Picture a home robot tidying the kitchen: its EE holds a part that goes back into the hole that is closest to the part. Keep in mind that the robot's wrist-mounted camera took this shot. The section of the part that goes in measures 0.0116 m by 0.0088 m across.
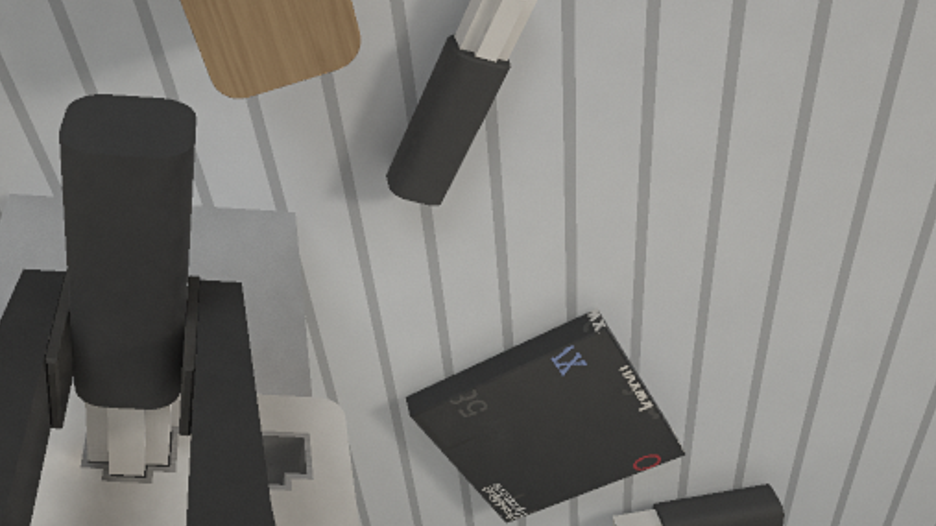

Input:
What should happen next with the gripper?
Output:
It's lined up and straight, so guide it straight in.
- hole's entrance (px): (131,446)
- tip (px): (130,446)
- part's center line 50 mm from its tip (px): (129,156)
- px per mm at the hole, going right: 6.7
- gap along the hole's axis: 0.2 mm
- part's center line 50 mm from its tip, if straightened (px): (129,156)
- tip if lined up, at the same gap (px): (131,445)
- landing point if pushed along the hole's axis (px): (130,447)
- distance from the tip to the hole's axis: 0.2 mm
